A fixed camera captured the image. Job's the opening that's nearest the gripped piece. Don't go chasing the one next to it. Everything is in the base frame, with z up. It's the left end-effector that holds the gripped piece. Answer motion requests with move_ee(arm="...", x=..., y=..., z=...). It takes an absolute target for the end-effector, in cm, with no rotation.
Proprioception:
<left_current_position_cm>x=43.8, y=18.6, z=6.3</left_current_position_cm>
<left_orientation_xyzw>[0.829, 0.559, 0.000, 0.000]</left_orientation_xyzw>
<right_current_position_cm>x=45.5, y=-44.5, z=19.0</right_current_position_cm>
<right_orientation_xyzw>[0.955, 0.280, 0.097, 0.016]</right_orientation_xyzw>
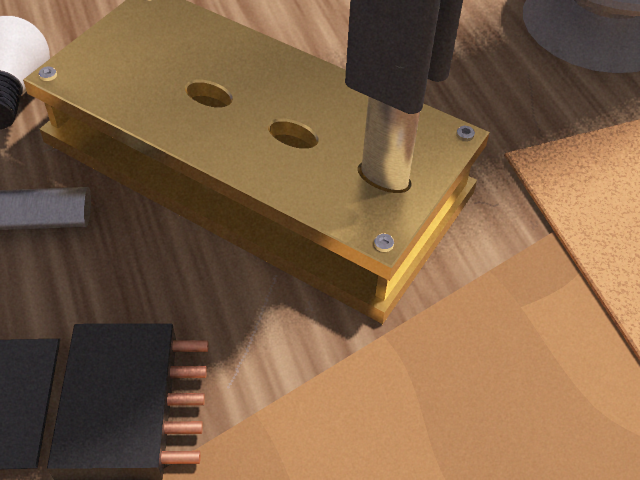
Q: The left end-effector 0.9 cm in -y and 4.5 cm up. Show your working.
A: Now at x=43.8, y=18.6, z=6.3
Move by x=0.0, y=-0.9, z=4.5
x: 43.8 + 0.0 = 43.8
y: 18.6 - 0.9 = 17.7
z: 6.3 + 4.5 = 10.8
Final answer: move_ee(arm="left", x=43.8, y=17.7, z=10.8)

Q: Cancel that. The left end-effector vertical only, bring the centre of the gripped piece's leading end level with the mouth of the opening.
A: move_ee(arm="left", x=43.8, y=18.6, z=6.3)
